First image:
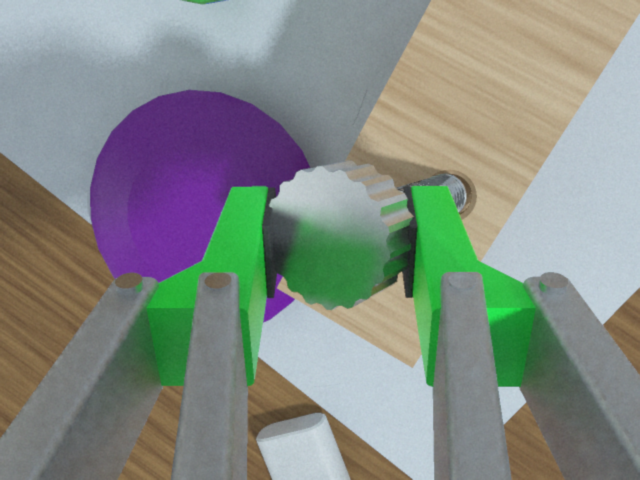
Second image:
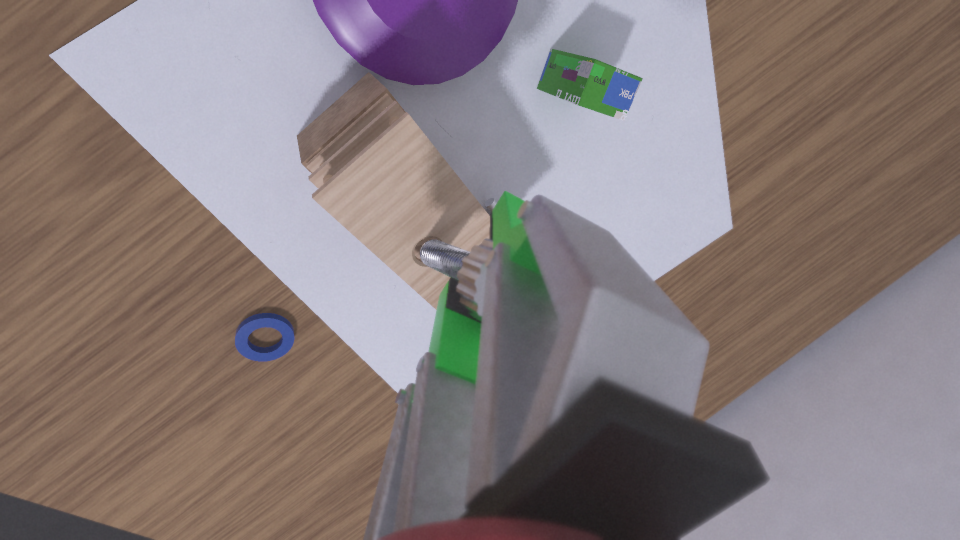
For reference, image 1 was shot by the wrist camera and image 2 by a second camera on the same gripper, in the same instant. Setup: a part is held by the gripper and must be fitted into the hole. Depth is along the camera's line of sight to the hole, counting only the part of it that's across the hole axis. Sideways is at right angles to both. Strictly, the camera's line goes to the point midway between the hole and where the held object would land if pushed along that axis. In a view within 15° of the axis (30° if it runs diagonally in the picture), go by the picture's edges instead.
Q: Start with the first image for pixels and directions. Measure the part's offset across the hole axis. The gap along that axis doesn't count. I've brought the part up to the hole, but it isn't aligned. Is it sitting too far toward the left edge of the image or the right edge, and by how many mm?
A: The left edge, 0.6 mm

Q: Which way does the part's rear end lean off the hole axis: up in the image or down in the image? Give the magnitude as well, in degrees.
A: up, 1 deg

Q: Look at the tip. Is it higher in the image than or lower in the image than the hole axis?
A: higher

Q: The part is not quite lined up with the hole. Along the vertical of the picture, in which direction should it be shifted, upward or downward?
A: Downward

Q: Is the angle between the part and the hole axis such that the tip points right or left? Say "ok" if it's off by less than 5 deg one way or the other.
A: right
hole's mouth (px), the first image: (449, 196)
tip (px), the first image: (446, 195)
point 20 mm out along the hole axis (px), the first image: (444, 211)
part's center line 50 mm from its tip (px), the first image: (357, 227)
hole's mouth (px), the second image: (428, 251)
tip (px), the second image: (432, 252)
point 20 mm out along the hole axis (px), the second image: (442, 275)
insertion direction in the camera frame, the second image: [-0.36, -0.49, 0.79]
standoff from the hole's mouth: 1.9 mm
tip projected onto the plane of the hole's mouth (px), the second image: (430, 250)
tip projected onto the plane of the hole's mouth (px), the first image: (446, 193)

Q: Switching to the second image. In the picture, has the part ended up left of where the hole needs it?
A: No

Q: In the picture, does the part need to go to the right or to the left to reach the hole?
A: It needs to go to the left.
